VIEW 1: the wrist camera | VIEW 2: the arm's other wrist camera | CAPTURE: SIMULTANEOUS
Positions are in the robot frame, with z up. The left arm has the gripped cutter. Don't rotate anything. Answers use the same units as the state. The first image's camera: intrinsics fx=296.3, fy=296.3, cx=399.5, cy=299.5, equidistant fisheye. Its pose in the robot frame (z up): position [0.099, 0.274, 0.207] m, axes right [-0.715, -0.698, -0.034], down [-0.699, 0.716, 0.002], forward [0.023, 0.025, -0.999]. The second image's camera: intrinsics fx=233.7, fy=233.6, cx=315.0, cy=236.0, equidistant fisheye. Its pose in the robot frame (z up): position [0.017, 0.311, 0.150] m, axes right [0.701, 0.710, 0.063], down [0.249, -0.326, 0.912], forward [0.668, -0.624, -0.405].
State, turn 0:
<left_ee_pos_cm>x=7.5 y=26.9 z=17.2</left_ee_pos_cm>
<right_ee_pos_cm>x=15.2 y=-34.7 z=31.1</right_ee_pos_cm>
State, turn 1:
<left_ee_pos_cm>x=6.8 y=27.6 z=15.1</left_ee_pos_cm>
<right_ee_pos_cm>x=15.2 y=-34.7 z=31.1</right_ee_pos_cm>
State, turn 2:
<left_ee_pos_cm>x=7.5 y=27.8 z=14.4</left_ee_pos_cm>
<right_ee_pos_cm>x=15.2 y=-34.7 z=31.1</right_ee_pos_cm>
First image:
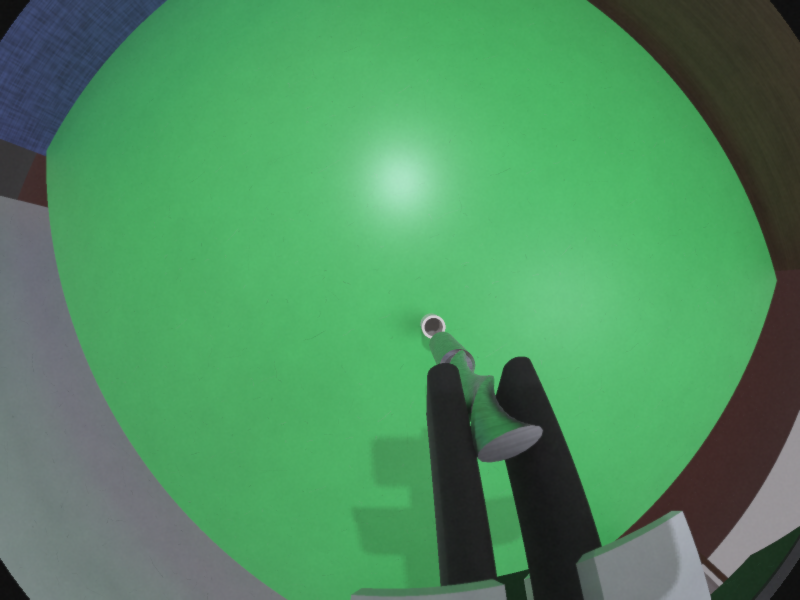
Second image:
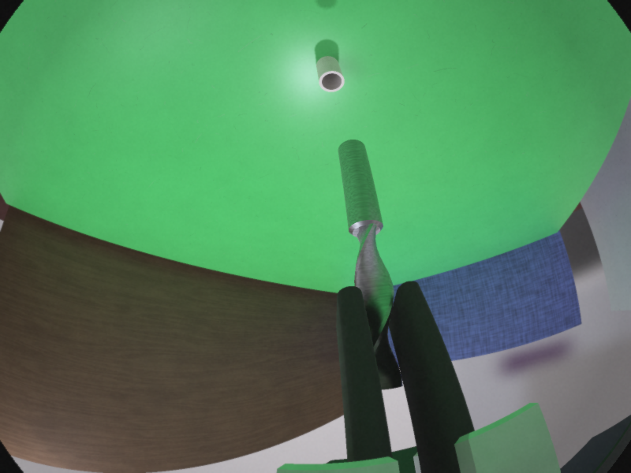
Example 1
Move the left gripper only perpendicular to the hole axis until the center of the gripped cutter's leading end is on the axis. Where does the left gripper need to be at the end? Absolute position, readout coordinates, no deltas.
x=7.5 y=27.6 z=14.4
